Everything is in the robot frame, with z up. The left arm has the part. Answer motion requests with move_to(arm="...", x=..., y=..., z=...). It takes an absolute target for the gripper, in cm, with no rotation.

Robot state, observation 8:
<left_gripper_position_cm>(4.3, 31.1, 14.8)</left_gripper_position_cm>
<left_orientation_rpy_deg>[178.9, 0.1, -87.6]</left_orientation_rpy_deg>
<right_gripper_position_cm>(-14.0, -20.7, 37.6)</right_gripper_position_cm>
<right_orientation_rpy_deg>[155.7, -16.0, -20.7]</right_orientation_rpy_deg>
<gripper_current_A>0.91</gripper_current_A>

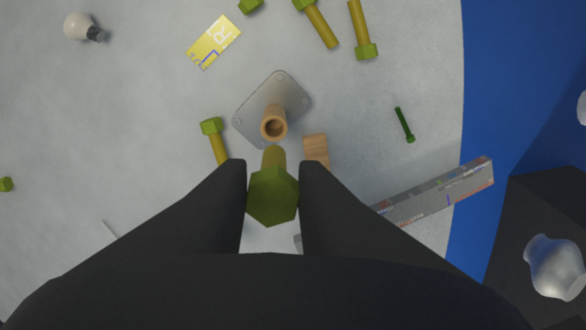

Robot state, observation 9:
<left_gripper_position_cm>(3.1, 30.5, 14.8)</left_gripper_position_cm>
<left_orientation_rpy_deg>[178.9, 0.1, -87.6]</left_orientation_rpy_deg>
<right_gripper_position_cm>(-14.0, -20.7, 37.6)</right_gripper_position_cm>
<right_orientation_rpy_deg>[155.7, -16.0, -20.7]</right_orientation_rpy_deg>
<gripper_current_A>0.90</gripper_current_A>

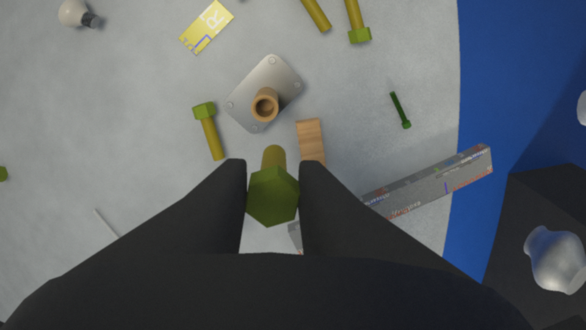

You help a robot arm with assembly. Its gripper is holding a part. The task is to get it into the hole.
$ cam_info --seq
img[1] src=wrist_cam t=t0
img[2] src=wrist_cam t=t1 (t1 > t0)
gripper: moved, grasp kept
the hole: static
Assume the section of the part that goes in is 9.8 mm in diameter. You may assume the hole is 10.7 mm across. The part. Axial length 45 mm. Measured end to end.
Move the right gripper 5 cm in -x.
move_to(arm="right", x=-19.0, y=-20.7, z=37.6)
